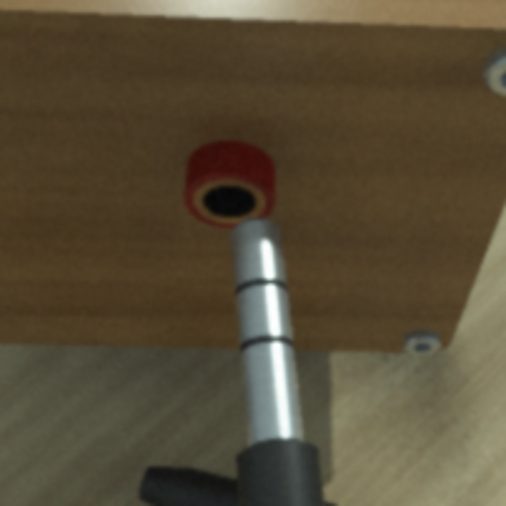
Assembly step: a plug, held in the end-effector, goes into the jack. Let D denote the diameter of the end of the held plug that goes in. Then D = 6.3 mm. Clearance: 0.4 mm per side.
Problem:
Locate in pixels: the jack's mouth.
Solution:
(229, 201)
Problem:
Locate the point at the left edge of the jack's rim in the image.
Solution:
(202, 200)
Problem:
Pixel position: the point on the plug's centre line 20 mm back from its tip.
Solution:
(269, 372)
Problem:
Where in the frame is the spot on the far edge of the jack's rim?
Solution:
(229, 218)
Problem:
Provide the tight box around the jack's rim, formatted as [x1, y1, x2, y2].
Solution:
[202, 184, 257, 218]
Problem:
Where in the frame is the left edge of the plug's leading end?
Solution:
(237, 227)
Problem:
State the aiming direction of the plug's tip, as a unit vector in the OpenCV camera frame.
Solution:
[-0.10, -0.90, 0.42]
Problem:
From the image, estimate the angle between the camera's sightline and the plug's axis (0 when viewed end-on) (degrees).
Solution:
60
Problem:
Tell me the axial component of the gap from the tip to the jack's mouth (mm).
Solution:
3.9
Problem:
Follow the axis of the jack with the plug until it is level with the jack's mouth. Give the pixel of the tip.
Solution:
(255, 202)
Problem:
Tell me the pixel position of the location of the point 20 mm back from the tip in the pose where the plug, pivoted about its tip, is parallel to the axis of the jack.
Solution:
(251, 366)
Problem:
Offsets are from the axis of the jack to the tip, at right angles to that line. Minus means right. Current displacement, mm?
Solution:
-3.3 mm
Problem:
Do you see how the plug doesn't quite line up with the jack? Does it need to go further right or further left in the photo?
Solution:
It needs to go further left.
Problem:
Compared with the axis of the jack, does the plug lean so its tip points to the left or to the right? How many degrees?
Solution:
6° left
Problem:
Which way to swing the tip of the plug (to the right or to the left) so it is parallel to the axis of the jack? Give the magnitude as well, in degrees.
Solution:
6° right
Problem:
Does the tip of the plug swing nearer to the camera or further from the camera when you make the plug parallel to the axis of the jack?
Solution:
further
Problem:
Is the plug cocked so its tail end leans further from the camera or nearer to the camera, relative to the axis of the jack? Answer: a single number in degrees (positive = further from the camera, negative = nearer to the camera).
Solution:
6
